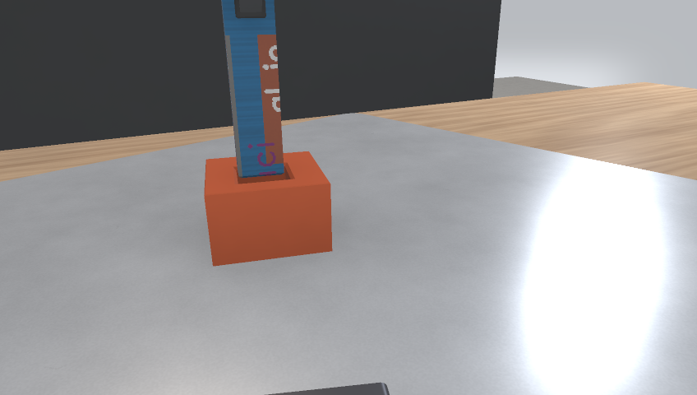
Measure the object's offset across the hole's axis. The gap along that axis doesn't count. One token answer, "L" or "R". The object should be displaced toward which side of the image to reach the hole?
R
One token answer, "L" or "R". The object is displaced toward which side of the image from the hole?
L
